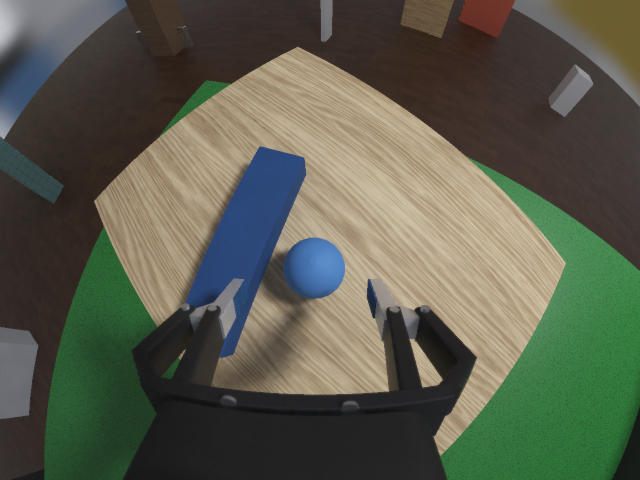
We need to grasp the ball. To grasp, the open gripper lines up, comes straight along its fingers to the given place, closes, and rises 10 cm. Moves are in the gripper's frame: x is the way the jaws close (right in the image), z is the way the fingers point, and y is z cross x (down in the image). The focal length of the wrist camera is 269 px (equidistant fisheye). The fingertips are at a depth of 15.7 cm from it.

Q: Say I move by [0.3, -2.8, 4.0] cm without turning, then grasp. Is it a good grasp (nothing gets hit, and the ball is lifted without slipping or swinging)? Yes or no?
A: No
